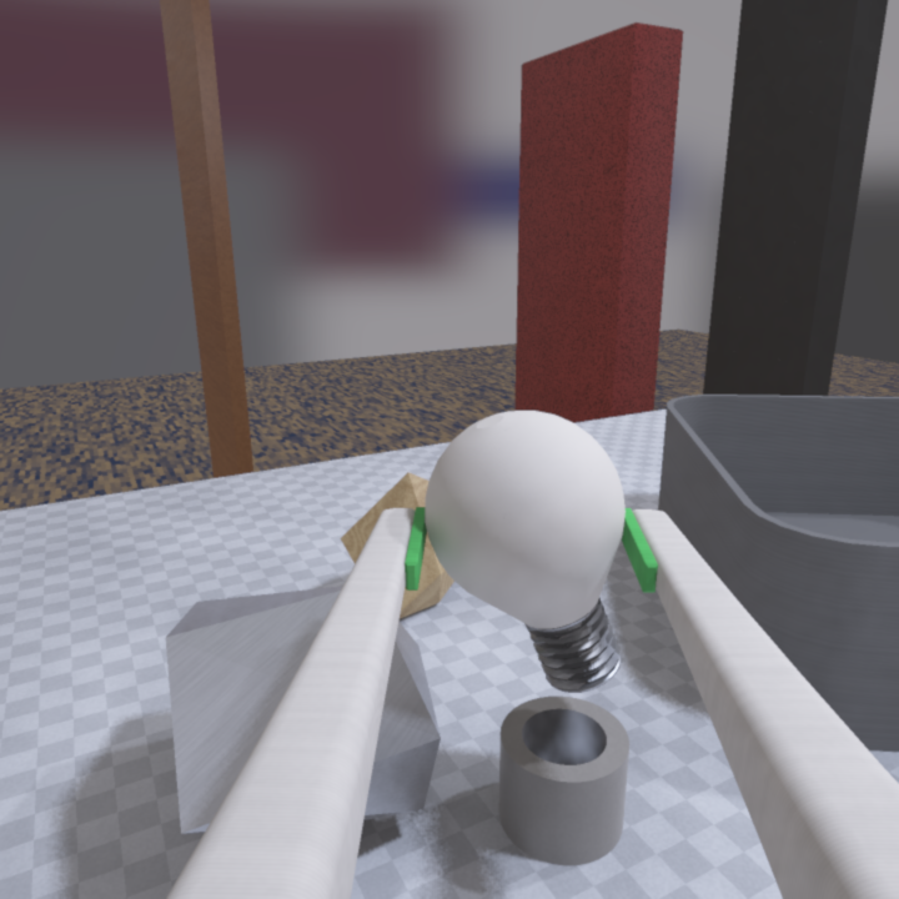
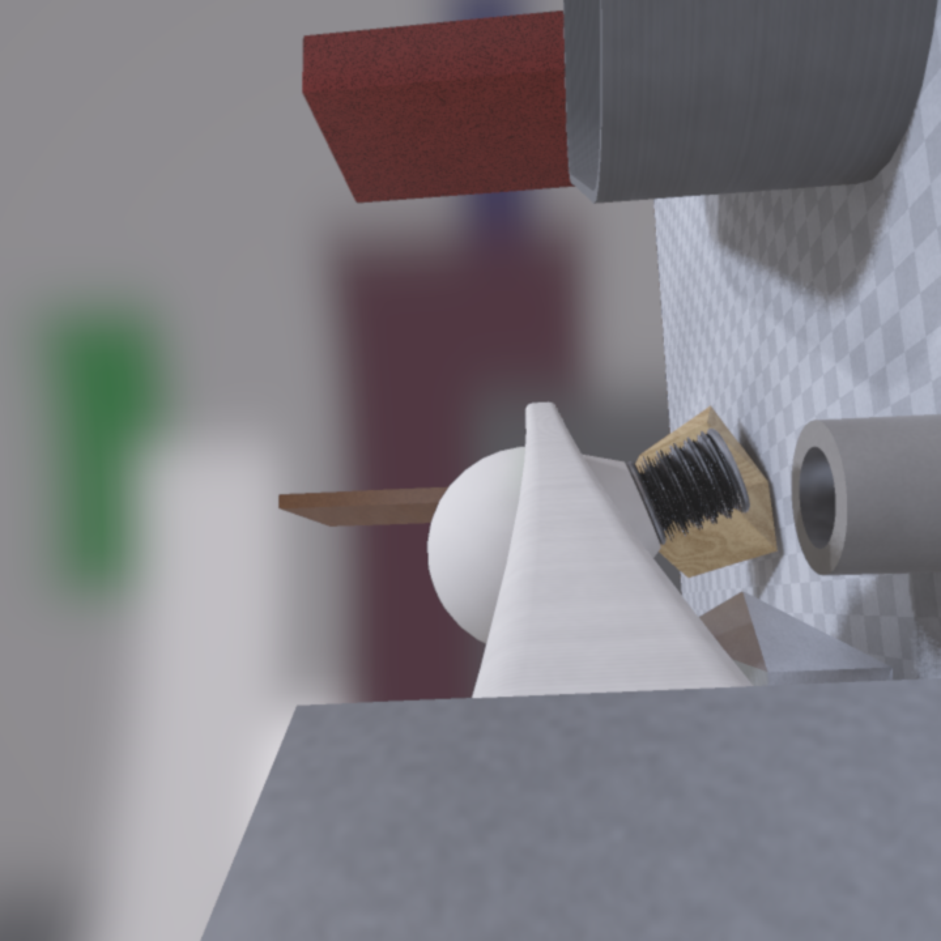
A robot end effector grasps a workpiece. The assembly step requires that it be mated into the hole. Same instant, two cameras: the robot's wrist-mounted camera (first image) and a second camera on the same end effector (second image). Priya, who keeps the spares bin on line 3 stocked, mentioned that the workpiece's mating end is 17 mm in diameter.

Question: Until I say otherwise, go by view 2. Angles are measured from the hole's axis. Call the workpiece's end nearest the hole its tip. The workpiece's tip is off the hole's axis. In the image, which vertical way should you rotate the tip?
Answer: Down
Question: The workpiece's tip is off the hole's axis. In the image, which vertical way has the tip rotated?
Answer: Up
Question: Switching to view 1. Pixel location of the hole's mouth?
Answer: (564,735)
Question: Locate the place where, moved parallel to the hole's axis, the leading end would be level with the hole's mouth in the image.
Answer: (581,721)
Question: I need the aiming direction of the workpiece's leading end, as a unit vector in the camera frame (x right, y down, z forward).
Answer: [0.36, 0.88, 0.32]
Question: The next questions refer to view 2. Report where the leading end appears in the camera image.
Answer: (731,468)
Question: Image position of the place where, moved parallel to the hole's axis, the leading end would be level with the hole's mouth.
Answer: (808,465)
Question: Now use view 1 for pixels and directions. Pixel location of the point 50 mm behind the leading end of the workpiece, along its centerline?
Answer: (505,461)
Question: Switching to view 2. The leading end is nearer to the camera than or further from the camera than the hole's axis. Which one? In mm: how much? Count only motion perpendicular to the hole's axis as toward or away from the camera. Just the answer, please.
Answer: Further, 3.0 mm
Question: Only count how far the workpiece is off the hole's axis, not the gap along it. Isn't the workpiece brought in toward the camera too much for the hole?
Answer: No
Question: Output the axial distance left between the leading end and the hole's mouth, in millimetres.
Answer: 13.5 mm
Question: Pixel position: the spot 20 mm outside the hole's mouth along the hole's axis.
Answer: (699,502)
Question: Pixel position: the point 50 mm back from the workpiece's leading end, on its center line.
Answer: (479,570)
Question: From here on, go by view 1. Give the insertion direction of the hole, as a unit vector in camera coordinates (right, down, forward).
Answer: [0.01, 0.95, 0.30]
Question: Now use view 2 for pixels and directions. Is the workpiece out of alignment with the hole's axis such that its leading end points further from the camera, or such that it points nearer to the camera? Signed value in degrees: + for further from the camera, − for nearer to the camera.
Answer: -5
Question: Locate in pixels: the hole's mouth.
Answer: (816,497)
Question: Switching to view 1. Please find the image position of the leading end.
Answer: (584,667)
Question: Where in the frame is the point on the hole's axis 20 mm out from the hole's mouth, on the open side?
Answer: (567,653)
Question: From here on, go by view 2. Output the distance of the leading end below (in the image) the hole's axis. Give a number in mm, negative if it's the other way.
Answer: -5.7
